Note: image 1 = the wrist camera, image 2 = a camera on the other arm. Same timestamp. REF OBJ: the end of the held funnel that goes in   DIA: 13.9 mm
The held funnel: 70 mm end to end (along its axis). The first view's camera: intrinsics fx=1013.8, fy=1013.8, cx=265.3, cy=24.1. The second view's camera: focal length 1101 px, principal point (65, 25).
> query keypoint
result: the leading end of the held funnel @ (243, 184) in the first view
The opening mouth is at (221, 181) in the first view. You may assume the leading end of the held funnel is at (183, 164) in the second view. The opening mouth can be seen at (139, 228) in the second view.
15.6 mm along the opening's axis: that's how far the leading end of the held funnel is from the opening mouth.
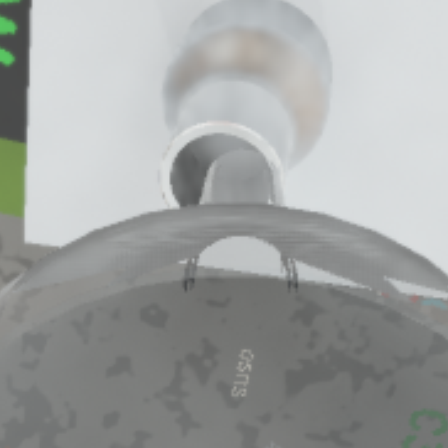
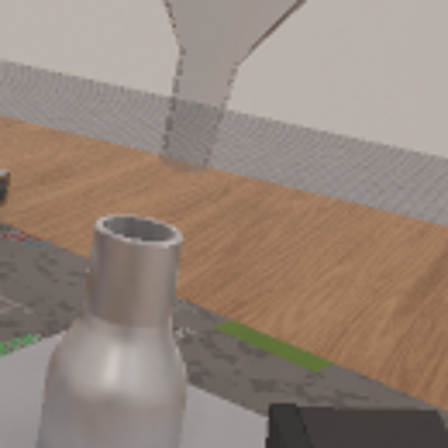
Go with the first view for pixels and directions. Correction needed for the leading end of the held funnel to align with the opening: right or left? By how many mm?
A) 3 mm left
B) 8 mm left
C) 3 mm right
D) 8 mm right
A
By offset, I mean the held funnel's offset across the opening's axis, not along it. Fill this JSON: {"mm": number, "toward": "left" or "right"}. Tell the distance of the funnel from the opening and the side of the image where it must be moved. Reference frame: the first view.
{"mm": 3, "toward": "left"}
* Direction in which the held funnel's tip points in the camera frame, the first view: [-0.01, -0.30, 0.96]
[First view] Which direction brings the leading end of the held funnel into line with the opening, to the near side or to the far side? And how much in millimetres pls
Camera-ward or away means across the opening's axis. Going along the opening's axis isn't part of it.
8 mm to the far side
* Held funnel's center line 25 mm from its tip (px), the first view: (240, 275)
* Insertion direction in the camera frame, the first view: [0.09, -0.29, 0.95]
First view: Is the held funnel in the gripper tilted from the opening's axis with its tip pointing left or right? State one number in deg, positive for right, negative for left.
-5
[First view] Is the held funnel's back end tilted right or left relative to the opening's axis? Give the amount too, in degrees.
5° right
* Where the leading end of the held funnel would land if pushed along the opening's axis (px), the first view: (253, 141)
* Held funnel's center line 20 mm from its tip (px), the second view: (203, 82)
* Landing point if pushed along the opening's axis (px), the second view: (173, 229)
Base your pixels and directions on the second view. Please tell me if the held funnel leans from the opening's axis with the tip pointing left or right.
Left
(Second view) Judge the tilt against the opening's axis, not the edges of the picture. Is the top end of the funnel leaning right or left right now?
Right
